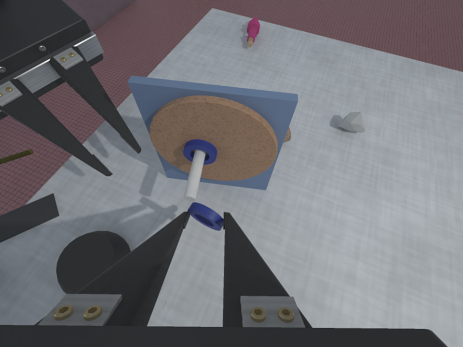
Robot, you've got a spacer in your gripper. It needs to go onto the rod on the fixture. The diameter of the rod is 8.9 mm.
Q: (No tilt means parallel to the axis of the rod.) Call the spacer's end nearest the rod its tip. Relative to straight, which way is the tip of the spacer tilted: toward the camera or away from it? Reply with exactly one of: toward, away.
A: toward

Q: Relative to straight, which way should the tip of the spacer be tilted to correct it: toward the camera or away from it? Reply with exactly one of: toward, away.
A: away

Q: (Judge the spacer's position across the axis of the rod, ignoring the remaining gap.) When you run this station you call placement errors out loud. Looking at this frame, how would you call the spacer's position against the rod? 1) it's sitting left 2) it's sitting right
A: 2

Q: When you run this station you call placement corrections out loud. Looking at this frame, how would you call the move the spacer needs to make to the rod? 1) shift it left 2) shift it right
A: 1

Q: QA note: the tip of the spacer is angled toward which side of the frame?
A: Right
